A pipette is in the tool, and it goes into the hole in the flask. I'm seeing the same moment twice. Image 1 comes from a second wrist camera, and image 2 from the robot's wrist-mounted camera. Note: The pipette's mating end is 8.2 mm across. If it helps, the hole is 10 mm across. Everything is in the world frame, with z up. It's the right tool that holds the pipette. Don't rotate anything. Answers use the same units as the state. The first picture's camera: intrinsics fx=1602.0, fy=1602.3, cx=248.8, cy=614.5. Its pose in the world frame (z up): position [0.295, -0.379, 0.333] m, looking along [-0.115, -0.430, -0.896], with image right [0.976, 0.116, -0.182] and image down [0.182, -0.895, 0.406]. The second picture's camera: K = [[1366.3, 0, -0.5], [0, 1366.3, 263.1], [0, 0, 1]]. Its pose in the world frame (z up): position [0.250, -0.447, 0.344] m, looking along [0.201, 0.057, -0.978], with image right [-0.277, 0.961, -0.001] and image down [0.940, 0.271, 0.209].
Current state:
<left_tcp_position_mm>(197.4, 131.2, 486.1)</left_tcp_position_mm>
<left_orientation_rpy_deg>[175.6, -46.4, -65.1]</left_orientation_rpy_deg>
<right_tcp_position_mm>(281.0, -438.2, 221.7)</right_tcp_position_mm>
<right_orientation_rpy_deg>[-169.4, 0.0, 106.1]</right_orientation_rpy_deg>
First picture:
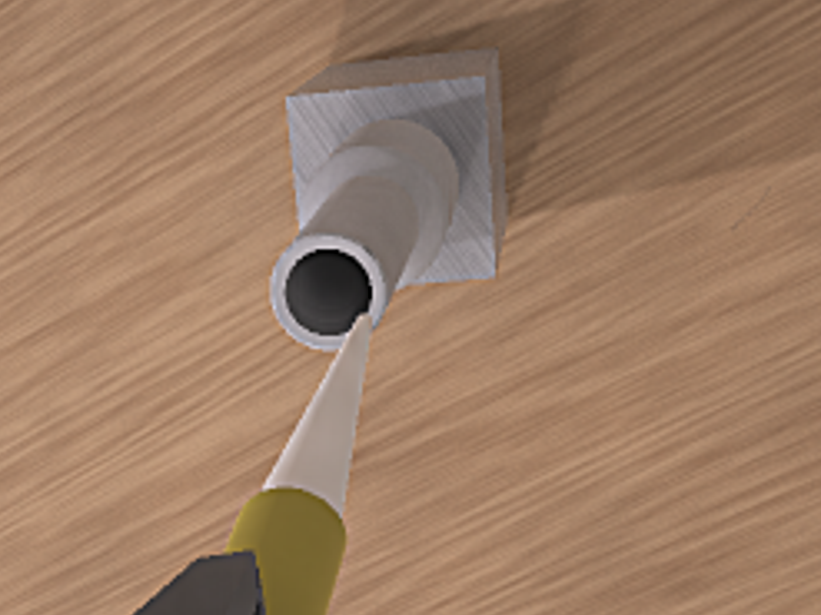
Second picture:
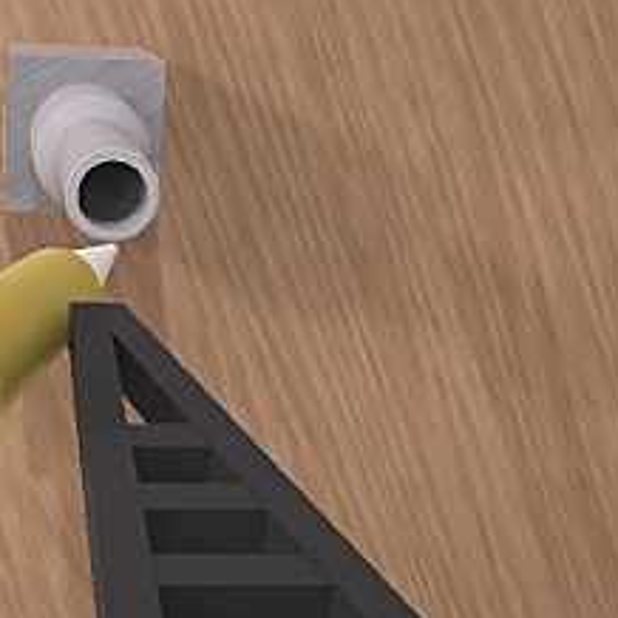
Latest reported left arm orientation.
[175.6, -46.4, -65.1]
